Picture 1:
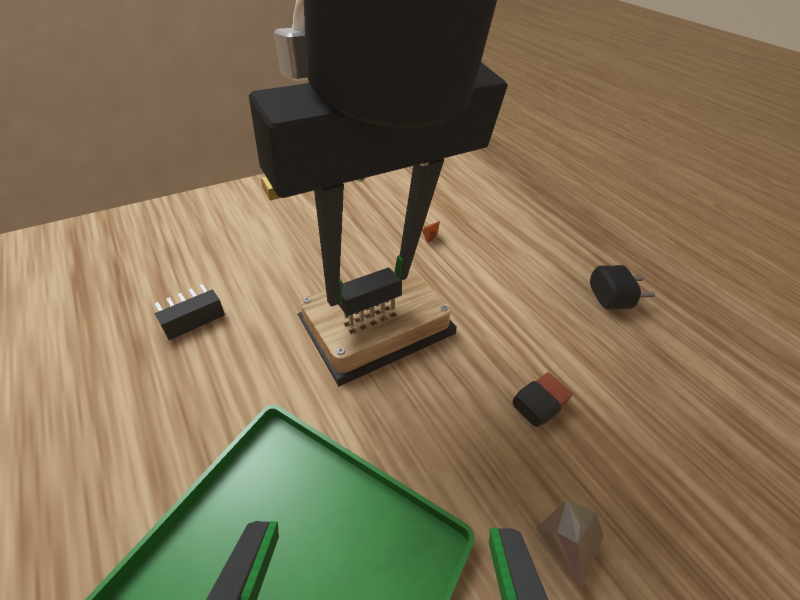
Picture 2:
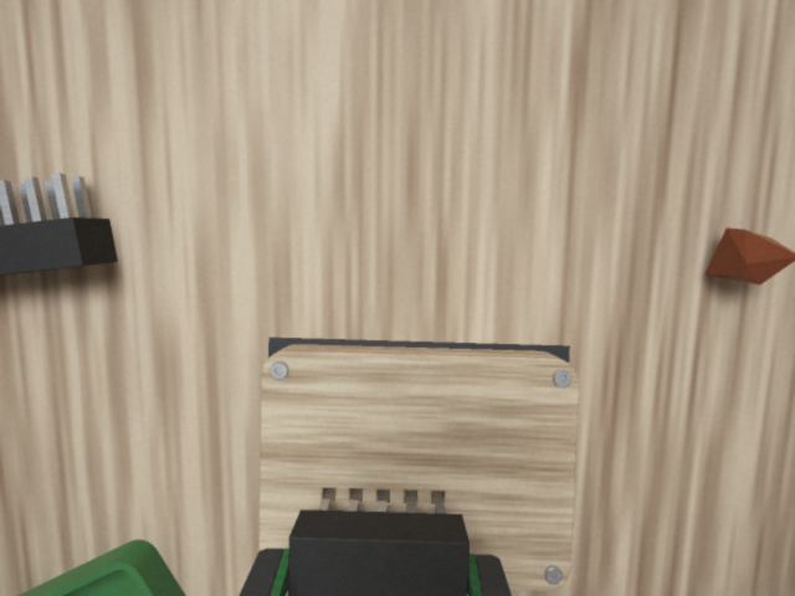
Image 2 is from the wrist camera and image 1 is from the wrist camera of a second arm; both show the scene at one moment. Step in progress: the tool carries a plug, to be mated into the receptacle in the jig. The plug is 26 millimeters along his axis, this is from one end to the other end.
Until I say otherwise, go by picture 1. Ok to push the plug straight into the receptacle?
Yes. It's lined up and straight, so slide it straight in.
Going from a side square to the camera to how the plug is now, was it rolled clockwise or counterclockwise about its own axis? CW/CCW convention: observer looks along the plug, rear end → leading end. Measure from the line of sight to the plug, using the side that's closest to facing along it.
counterclockwise
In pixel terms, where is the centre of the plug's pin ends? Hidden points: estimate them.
[369, 312]
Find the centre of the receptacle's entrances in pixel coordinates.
[370, 319]
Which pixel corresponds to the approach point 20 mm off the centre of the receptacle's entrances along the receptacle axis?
[369, 297]
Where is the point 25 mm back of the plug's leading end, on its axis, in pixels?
[368, 284]
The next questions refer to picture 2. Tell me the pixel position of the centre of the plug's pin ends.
[382, 519]
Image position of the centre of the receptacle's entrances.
[383, 510]
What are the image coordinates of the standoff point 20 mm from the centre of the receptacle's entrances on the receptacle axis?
[380, 548]
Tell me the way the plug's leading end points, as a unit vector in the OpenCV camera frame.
[0.00, -0.04, 1.00]
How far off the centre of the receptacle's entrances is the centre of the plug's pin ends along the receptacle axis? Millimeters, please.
6.0 mm
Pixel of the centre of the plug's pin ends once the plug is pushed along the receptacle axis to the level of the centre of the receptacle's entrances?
[383, 508]
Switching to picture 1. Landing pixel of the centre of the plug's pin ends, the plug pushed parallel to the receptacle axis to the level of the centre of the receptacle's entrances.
[370, 318]
